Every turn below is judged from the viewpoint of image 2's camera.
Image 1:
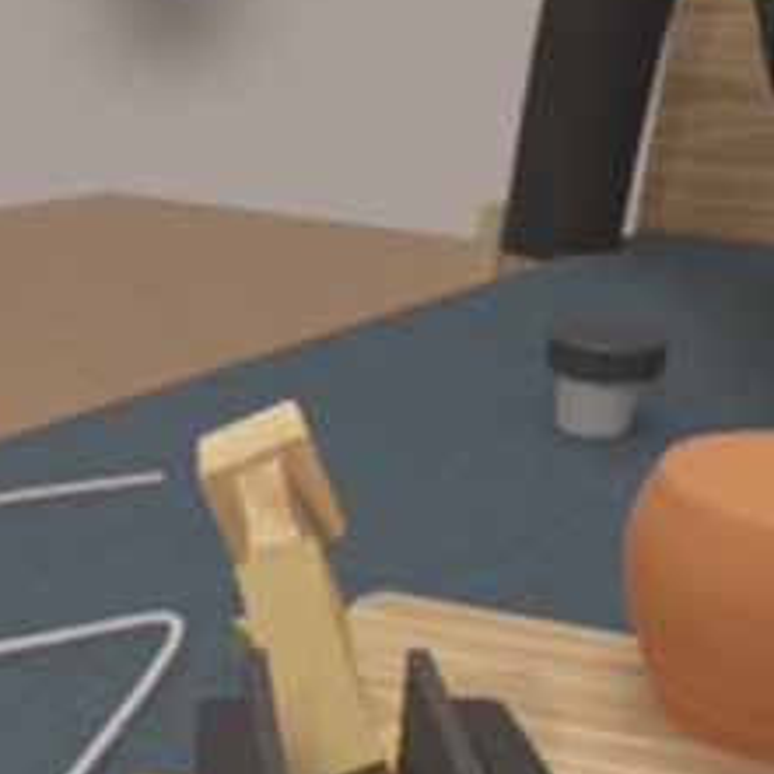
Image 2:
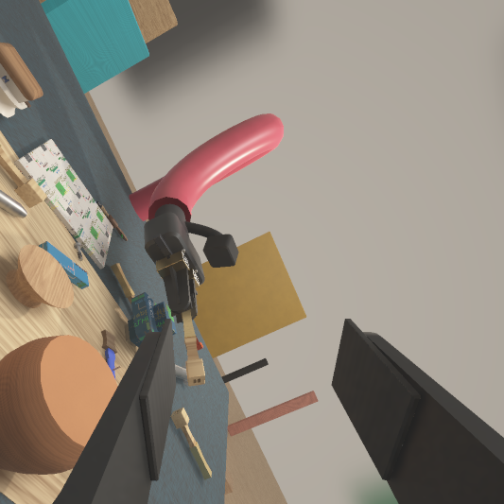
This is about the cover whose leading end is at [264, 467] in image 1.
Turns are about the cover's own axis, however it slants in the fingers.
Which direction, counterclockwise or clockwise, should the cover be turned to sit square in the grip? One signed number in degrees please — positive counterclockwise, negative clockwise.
24
